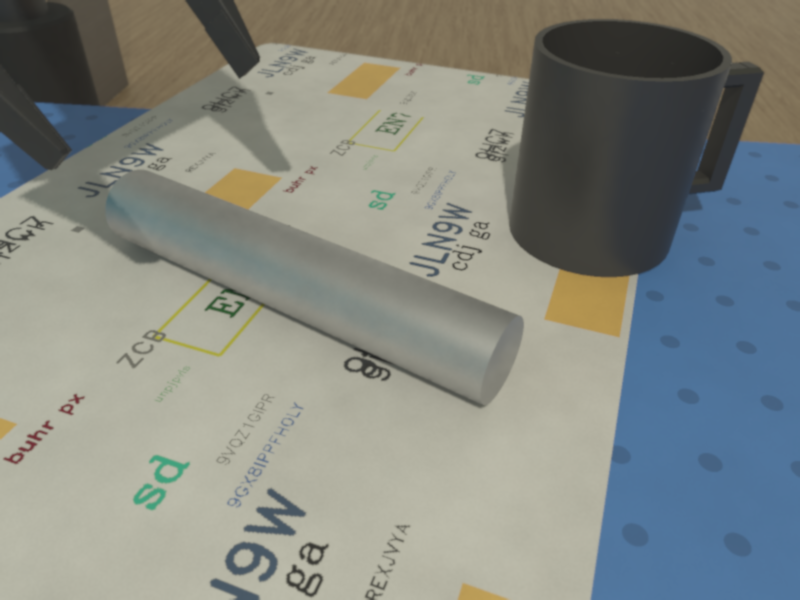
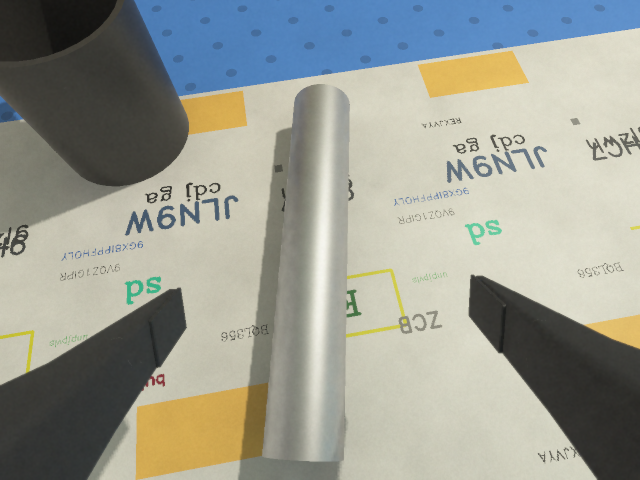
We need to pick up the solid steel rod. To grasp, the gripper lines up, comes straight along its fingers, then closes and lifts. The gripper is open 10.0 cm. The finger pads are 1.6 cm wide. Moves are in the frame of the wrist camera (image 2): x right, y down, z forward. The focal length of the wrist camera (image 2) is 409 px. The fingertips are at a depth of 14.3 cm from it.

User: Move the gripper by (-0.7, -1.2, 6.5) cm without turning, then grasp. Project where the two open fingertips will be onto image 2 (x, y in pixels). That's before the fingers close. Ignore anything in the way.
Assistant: (213, 262) and (409, 254)

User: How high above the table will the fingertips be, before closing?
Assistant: 3.0 cm

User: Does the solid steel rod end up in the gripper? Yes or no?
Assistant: No

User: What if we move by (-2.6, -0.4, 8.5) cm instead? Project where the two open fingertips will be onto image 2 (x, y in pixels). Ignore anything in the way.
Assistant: (188, 275) and (367, 268)

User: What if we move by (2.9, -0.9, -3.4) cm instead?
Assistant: (248, 295) and (623, 279)

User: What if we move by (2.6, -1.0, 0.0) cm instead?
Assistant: (258, 279) and (543, 267)

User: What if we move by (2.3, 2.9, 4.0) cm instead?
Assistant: (264, 357) and (488, 348)

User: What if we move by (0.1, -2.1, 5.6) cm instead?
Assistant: (224, 245) and (429, 236)

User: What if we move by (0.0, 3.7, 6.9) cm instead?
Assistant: (228, 356) and (420, 348)

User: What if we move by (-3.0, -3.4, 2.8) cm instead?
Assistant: (134, 215) and (372, 204)
